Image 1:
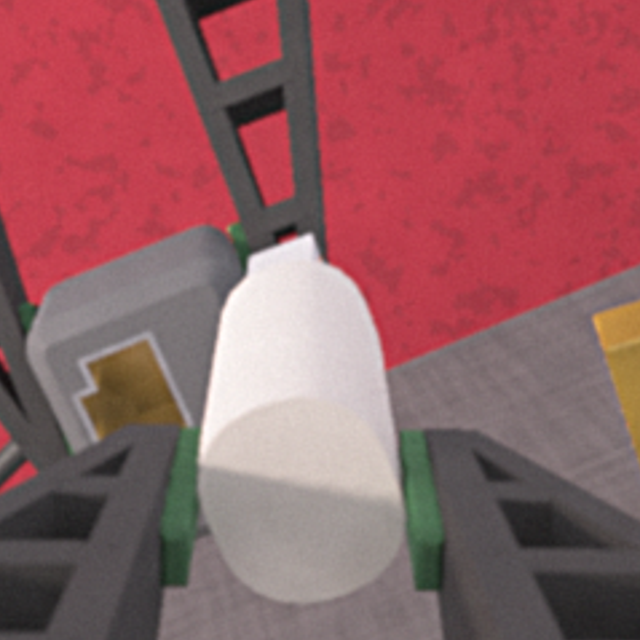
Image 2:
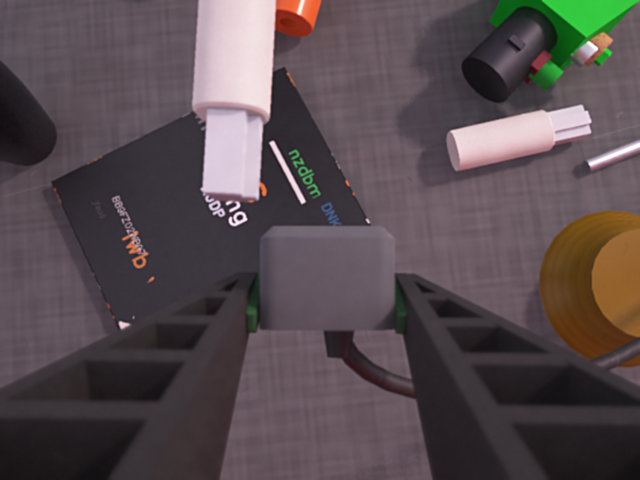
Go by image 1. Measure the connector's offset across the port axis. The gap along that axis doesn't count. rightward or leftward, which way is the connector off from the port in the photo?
rightward

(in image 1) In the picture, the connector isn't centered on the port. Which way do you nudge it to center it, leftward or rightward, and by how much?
Leftward, 16.9 mm

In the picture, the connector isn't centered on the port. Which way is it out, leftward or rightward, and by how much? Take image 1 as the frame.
Rightward, 16.9 mm

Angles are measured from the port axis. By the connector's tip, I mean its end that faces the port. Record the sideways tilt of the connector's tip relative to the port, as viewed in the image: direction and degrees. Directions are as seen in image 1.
Right, 3°

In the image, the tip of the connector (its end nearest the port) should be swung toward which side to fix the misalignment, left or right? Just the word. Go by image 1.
left

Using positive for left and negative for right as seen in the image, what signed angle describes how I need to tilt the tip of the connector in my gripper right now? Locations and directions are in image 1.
3°

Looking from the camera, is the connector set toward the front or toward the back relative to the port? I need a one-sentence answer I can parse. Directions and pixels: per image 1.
It is set toward the front.
